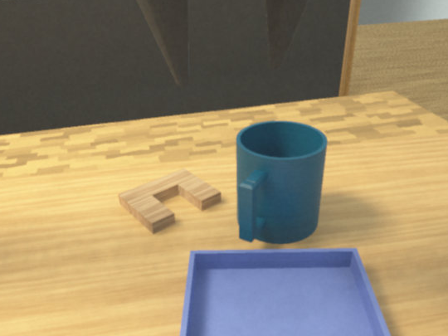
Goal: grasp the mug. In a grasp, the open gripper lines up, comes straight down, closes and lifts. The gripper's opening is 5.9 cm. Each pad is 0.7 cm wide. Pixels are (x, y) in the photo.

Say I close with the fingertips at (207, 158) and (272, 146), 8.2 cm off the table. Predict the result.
It's held firmly, and lifts cleanly.
